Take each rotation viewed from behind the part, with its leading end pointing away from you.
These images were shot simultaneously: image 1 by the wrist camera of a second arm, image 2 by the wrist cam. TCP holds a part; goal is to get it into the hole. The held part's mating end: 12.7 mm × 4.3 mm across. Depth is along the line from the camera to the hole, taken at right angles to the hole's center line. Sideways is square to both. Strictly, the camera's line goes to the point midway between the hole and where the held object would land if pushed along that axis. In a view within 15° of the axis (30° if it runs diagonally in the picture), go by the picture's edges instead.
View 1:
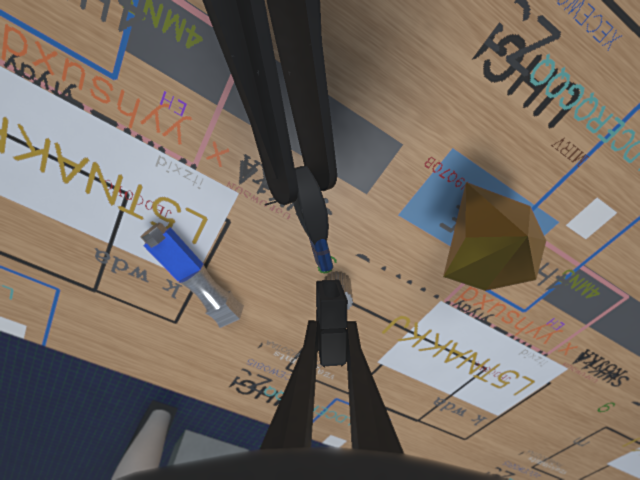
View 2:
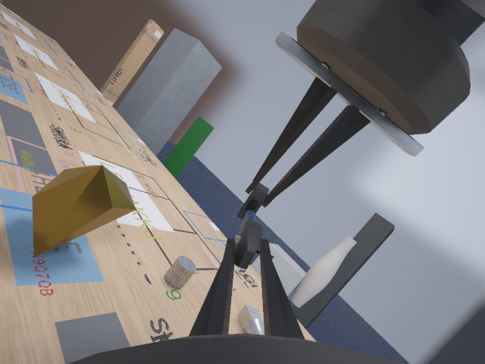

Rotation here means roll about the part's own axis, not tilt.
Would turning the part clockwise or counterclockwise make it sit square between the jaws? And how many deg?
Counterclockwise, 23 deg
